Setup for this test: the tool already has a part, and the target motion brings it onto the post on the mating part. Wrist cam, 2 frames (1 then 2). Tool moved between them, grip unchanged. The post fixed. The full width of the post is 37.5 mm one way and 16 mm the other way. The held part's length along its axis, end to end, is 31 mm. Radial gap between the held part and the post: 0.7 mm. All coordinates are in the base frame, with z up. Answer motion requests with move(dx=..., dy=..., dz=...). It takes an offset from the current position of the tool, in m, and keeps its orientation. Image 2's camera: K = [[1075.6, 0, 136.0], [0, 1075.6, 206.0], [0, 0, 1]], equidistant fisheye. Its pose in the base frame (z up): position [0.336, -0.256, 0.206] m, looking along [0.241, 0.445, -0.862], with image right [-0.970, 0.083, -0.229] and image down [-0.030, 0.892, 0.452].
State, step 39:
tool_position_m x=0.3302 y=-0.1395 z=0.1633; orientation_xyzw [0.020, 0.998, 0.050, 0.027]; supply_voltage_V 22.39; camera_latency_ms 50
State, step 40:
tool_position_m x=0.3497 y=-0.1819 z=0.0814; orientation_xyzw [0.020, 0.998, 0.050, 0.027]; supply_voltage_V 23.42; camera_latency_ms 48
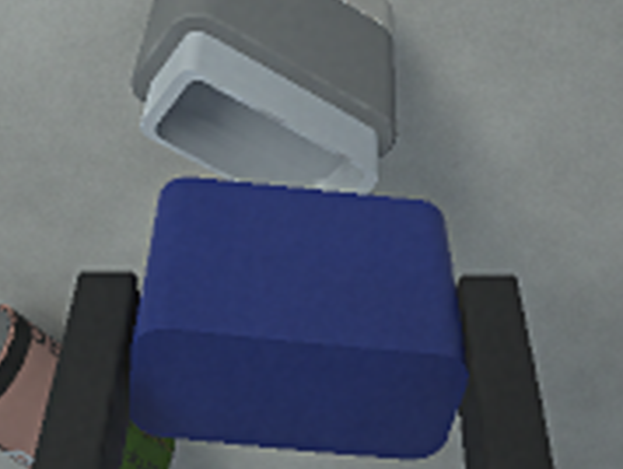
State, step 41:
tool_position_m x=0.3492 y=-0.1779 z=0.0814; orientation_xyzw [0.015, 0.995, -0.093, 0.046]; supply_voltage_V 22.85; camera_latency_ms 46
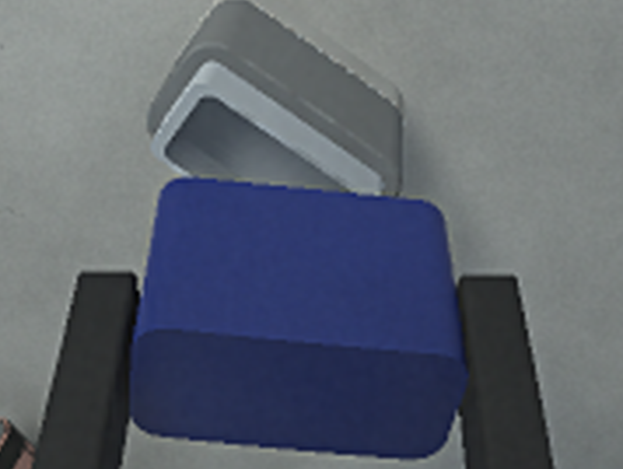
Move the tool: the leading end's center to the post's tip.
move(dx=0.0071, dy=-0.0010, dz=-0.0189)

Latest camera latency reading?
46 ms

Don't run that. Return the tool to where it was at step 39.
move(dx=-0.0190, dy=0.0384, dz=0.0819)
